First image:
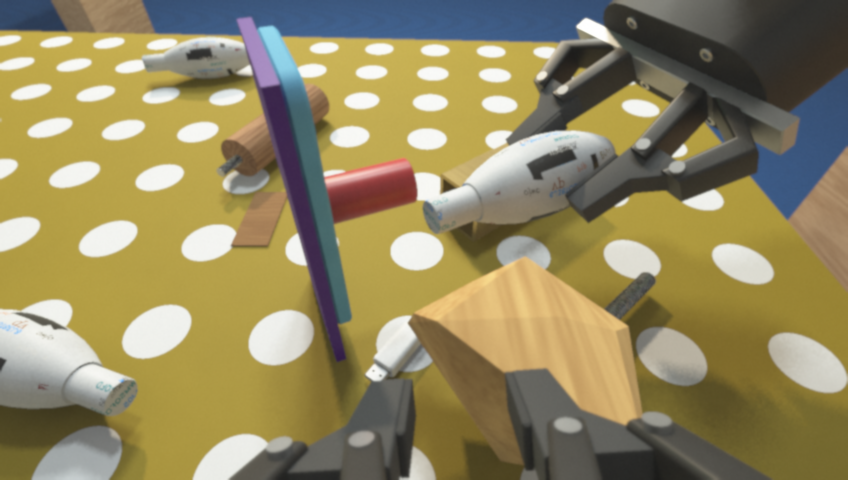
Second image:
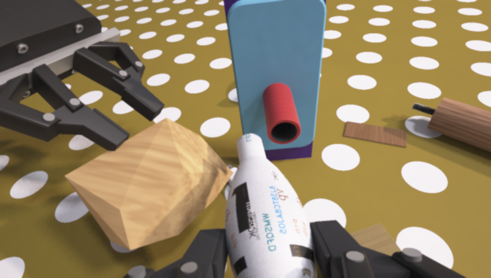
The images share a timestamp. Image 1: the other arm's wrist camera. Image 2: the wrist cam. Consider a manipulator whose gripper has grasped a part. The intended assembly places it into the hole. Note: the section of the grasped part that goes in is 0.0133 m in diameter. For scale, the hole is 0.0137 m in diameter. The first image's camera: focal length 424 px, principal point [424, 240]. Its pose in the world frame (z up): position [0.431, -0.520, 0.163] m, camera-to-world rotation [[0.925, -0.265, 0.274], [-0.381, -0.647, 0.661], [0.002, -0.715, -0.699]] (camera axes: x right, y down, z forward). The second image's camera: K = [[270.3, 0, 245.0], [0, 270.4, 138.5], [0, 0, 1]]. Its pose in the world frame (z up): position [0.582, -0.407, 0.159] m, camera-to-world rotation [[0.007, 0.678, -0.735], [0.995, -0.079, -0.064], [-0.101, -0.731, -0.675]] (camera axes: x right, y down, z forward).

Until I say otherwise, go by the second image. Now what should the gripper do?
Tilt the part's rear end 6 degrees left, pivoting on its leading end. Move the part 18.8 mm right and 3.5 mm toward the camera. Then slide it straight in.
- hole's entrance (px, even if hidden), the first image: [409, 180]
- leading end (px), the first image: [431, 217]
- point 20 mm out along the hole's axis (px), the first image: [456, 168]
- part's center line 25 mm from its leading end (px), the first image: [487, 196]
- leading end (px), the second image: [249, 142]
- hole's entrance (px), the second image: [284, 132]
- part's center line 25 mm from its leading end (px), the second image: [256, 179]
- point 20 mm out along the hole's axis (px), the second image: [289, 160]
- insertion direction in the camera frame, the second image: [-0.02, -0.68, 0.74]
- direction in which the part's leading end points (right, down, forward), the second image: [-0.13, -0.66, 0.74]
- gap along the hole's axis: 0.8 mm
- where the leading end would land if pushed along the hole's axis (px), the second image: [249, 141]
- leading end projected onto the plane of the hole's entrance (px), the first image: [429, 218]
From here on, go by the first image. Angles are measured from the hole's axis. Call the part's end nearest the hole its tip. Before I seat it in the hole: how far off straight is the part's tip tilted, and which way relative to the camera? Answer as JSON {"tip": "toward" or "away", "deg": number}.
{"tip": "toward", "deg": 4}
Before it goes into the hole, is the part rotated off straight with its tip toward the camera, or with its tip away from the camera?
It's rotated with its tip toward the camera.
